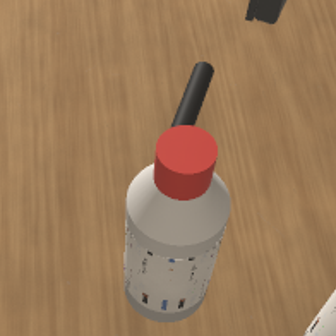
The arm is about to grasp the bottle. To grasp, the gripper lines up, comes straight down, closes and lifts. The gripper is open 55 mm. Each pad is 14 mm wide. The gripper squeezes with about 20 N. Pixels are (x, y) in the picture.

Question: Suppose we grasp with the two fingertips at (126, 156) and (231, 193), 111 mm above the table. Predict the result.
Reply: It's held firmly, and lifts cleanly.
